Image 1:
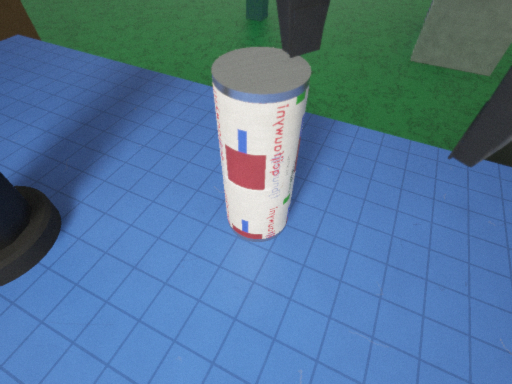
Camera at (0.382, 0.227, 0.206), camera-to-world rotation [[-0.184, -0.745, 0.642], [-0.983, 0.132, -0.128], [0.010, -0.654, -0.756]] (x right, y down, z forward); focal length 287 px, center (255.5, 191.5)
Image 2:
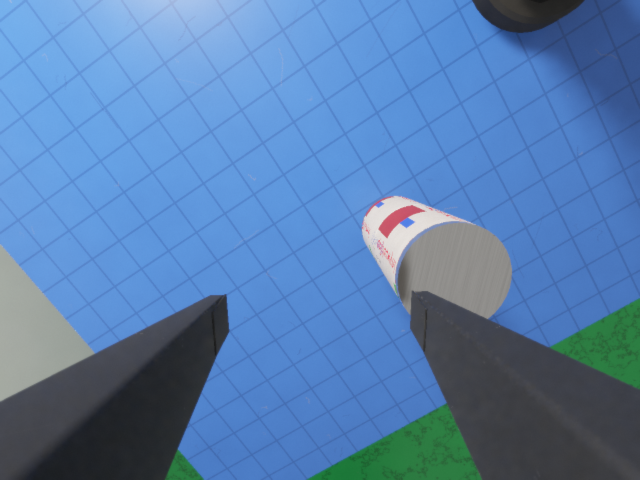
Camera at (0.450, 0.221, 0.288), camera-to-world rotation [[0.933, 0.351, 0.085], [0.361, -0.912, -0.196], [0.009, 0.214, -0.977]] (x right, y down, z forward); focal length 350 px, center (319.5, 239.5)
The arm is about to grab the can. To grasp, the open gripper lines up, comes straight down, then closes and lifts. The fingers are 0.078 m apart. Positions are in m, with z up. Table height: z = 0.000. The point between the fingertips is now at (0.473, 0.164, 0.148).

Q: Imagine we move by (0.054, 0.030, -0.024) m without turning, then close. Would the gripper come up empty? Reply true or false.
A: false

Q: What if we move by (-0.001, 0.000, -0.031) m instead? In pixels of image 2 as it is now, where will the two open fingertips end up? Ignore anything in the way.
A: (240, 287) and (393, 284)

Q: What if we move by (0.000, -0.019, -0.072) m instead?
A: (246, 292) and (368, 290)

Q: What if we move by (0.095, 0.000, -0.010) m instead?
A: (422, 370) and (585, 367)

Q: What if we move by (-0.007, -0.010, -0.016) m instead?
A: (216, 313) and (380, 310)

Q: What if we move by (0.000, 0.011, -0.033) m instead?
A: (250, 267) and (402, 264)

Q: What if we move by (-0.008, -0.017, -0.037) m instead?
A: (221, 306) and (366, 303)

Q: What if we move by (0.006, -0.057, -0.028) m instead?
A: (218, 386) and (363, 383)

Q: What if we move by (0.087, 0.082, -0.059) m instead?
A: (444, 194) and (581, 192)
